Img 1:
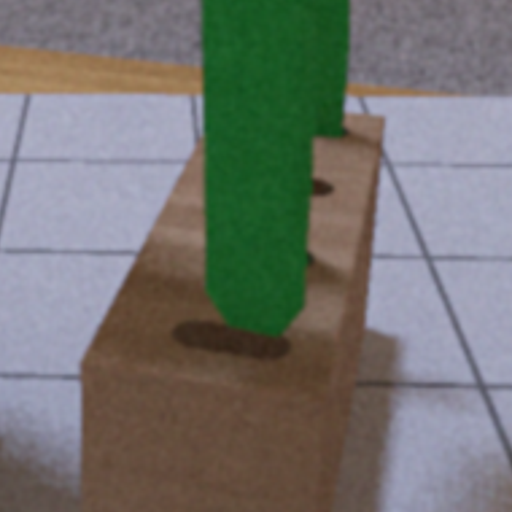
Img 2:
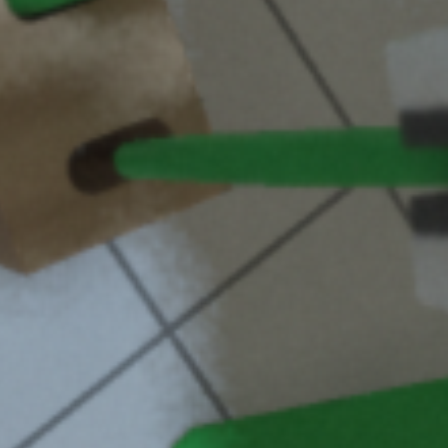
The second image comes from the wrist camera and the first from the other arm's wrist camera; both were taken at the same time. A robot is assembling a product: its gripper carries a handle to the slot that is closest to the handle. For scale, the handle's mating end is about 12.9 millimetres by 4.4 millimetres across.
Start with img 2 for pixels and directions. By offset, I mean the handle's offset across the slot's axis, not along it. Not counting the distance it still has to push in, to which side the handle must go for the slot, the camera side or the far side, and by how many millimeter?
To the camera side, 3.2 mm.
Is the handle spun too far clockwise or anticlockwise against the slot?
clockwise
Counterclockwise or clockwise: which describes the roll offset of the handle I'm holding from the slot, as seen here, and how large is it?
Clockwise, 14°.
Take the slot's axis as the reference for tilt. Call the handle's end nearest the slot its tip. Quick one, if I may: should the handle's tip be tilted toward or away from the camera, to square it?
Toward
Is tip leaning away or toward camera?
away
